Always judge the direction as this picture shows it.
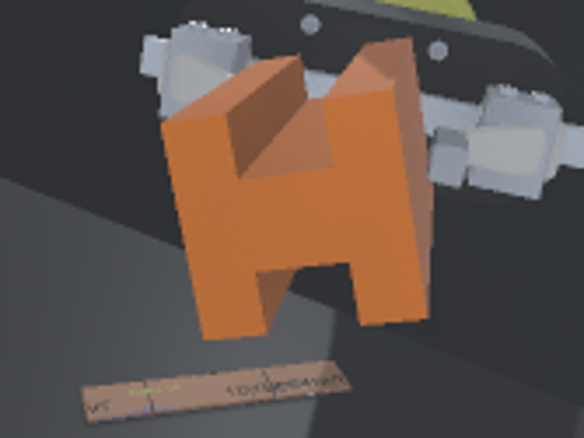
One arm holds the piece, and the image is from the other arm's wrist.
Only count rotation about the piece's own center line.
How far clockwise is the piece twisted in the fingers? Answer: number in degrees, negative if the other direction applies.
-20

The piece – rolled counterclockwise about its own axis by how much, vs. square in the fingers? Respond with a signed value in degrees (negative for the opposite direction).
+20

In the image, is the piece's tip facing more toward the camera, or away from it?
toward
